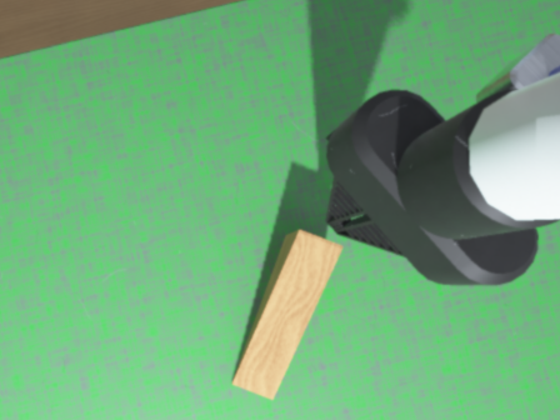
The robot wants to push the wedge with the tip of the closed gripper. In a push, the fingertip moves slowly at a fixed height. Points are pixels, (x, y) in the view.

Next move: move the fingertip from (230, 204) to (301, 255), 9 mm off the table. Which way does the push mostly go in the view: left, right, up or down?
right

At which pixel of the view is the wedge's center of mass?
(291, 295)

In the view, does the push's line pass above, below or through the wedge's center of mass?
Above it

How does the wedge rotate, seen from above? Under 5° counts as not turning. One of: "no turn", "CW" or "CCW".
CW
